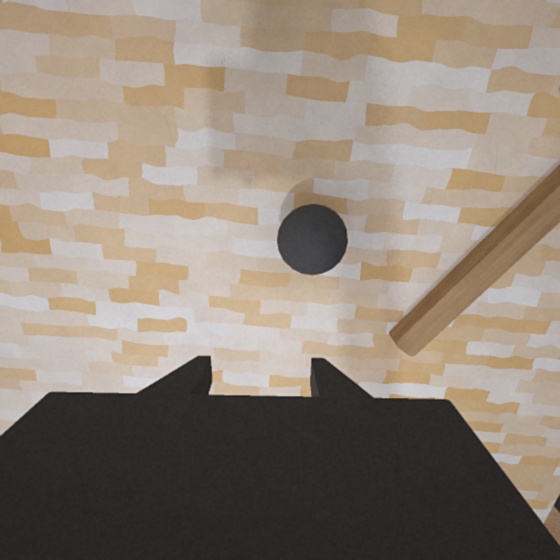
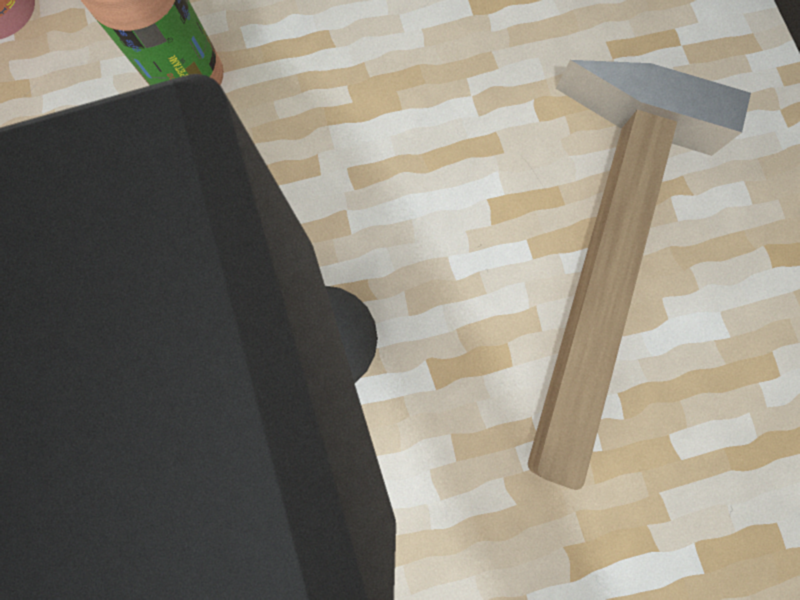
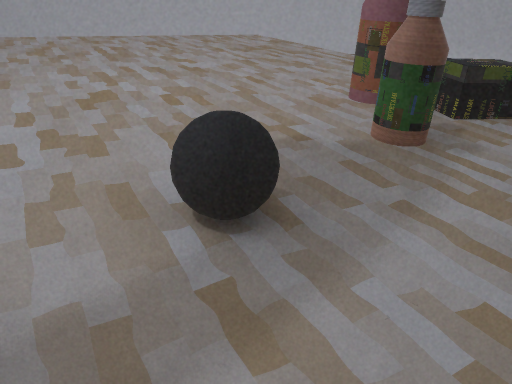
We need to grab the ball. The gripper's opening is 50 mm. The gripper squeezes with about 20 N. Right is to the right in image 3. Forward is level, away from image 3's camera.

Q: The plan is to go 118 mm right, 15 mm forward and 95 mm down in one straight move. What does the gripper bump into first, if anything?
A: Nothing
